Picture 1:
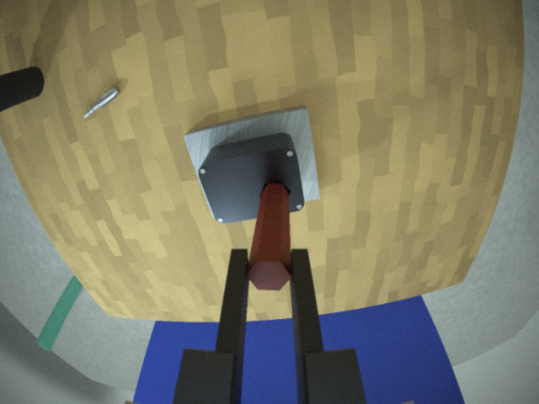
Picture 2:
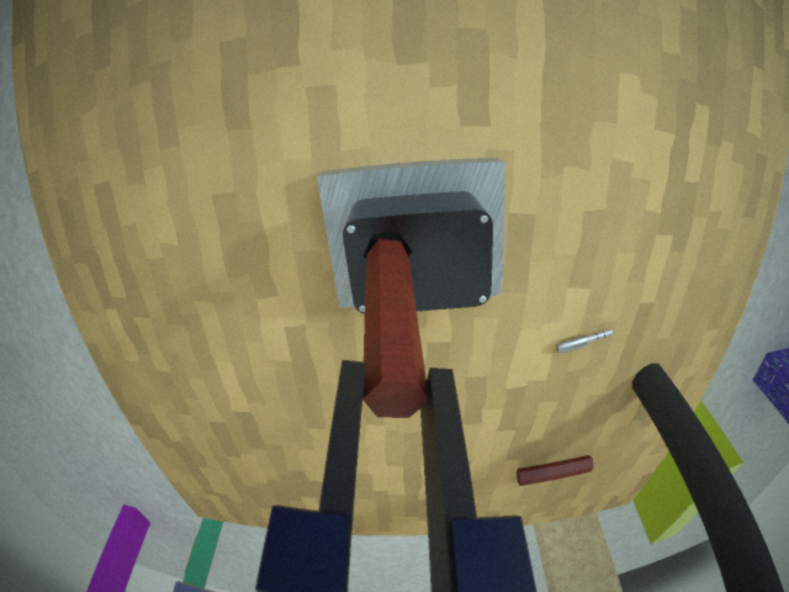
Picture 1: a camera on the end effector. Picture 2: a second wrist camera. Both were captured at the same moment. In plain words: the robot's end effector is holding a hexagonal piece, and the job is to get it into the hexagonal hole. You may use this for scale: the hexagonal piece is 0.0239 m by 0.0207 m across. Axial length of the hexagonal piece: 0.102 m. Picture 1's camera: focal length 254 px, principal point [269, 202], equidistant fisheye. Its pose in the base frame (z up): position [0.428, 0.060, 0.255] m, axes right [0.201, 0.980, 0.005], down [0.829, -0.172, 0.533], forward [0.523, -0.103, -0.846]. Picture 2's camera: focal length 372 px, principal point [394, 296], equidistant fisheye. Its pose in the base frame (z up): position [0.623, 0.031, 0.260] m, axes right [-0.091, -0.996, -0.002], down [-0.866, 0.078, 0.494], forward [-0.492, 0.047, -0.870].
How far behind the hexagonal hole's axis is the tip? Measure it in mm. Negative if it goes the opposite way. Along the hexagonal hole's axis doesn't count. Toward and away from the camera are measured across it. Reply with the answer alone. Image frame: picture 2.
1
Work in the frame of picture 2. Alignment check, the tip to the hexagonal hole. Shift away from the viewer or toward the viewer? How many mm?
Toward, 1 mm
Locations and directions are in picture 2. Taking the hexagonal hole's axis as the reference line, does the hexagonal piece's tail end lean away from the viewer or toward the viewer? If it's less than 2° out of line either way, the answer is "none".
Away
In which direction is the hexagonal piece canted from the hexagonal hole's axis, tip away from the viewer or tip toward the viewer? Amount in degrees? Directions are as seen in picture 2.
Toward, 6°
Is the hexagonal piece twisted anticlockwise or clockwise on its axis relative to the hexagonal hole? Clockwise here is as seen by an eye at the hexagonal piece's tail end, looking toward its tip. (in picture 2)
Clockwise
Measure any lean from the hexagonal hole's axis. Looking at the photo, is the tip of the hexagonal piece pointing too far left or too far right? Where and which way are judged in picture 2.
It's pointing too far left.
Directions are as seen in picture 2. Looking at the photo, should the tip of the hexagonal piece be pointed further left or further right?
It should be pointed further right.
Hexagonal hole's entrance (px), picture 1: [275, 194]
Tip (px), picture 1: [275, 194]
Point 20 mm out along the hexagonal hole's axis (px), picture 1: [275, 206]
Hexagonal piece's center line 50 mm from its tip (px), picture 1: [272, 225]
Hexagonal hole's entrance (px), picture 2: [387, 253]
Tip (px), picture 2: [387, 256]
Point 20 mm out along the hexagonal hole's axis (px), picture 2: [386, 268]
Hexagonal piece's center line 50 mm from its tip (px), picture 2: [390, 310]
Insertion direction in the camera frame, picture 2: [0.00, -0.49, 0.87]
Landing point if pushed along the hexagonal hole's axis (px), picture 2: [387, 254]
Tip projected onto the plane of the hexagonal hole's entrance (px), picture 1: [275, 193]
